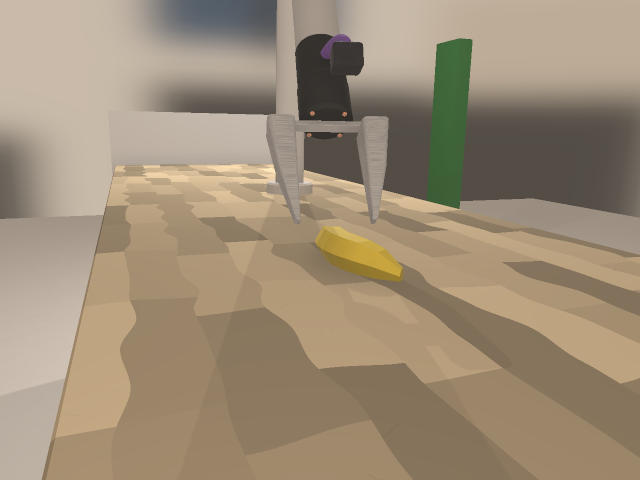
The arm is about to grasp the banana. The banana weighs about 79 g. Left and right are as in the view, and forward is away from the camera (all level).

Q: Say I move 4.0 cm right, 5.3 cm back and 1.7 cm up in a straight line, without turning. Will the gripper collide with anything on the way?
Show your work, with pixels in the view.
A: Path of the gripper's tip: (336, 221) to (385, 214)
Height above the table: 3.7 cm to 5.3 cm
Nothing is in the way.
Answer: No.
